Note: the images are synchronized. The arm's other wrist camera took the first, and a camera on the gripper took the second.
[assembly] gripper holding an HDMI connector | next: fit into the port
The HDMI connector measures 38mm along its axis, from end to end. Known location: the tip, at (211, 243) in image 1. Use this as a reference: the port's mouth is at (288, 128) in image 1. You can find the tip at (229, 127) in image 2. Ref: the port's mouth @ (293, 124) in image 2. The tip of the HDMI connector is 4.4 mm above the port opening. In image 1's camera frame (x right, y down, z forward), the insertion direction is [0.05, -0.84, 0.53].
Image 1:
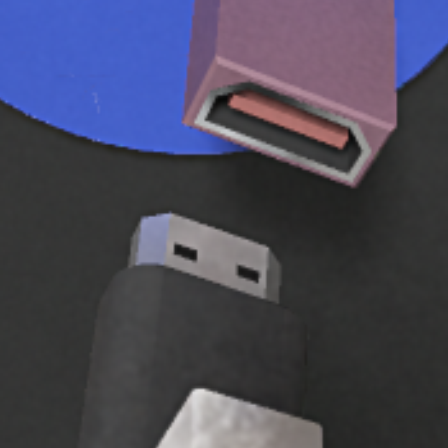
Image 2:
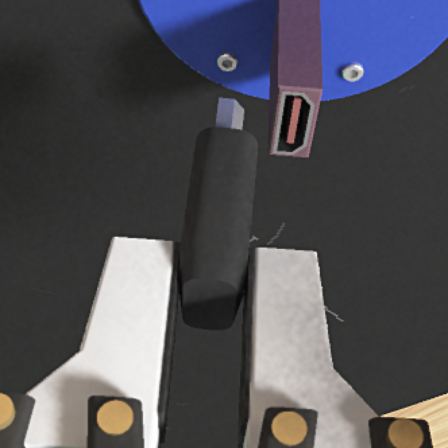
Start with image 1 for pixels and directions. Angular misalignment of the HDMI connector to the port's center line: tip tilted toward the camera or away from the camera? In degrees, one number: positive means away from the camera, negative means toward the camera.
-2
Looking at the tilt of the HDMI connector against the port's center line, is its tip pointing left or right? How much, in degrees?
1 degree right
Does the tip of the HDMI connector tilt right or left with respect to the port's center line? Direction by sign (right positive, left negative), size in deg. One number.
+1
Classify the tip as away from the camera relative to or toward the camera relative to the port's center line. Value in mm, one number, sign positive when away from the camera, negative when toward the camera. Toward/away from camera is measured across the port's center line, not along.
+10.2
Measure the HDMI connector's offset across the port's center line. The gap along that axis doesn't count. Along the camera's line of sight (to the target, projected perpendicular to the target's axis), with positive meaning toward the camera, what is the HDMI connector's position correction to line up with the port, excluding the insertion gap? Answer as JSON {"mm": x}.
{"mm": 10.2}
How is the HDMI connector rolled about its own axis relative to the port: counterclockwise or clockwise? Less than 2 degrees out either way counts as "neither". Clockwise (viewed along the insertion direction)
neither
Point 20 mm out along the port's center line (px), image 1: (281, 294)
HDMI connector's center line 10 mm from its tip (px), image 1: (203, 326)
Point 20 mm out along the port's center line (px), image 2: (293, 208)
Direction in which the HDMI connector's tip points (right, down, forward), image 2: [0.07, -0.84, 0.54]
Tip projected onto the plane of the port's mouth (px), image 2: (230, 110)
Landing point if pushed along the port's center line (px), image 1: (213, 210)
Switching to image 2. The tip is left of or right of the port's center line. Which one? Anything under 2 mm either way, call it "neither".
Left
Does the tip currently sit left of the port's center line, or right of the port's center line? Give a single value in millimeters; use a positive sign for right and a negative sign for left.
-11.7
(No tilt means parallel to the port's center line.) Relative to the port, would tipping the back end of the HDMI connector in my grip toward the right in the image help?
Yes
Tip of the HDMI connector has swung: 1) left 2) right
2
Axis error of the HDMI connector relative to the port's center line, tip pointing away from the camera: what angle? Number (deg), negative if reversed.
0
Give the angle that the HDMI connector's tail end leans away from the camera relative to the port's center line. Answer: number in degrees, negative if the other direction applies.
0
